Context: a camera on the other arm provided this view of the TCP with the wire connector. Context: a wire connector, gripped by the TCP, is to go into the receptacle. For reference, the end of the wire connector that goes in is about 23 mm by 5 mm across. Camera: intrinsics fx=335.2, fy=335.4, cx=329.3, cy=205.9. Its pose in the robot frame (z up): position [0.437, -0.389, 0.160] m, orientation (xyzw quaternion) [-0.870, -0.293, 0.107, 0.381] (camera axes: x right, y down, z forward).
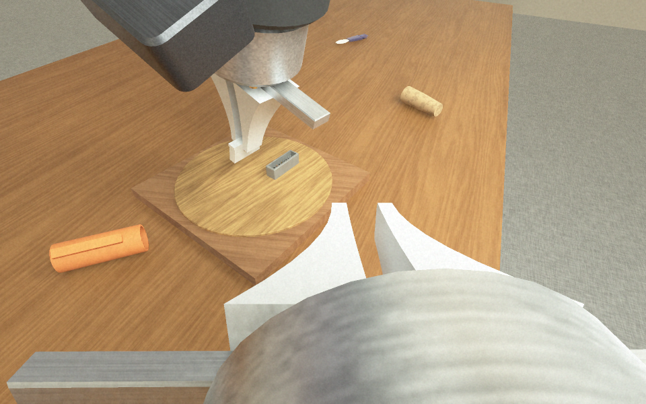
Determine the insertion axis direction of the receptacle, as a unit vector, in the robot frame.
[0.00, 0.00, -1.00]

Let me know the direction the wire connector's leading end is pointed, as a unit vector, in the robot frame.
[-0.25, 0.02, -0.97]

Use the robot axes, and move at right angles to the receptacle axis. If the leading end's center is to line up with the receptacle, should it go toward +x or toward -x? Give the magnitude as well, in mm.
+x, 19.8 mm

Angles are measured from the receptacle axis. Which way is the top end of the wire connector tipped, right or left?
It's tipped right.

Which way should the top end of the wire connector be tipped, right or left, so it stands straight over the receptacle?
It should be tipped left.

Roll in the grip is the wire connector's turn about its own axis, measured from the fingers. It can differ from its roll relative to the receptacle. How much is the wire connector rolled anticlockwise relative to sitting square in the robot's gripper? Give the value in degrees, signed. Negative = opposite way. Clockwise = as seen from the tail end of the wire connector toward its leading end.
3

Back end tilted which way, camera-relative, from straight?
Toward the camera.

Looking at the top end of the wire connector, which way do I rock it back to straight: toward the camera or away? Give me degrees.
Away from the camera, 11°

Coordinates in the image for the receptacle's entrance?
(282, 159)

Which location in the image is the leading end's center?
(245, 154)

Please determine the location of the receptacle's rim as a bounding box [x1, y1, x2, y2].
[268, 150, 296, 168]

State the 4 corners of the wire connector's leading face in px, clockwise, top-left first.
(229, 159), (254, 145), (259, 149), (234, 163)

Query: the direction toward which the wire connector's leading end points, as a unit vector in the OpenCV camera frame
[-0.22, 0.59, 0.78]

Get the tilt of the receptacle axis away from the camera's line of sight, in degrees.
55°

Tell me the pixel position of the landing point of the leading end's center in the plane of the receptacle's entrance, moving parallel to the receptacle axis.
(245, 159)
